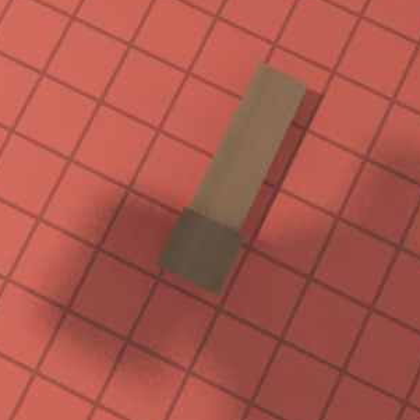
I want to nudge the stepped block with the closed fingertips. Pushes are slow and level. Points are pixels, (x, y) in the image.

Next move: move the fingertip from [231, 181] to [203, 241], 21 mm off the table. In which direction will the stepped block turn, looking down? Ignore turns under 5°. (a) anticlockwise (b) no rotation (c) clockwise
b
